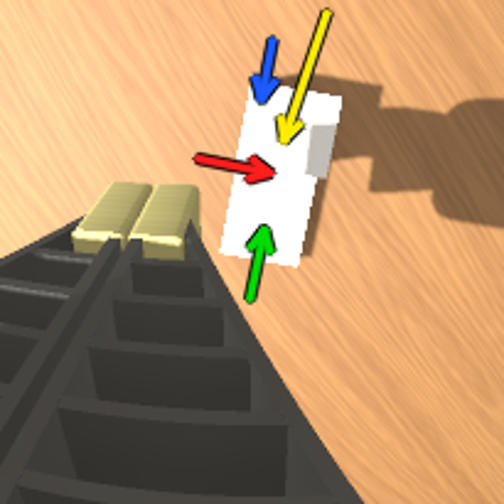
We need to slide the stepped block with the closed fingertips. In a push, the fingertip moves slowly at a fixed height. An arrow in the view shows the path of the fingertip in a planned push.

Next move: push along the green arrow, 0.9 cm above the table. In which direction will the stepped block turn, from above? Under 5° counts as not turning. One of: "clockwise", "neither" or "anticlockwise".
neither
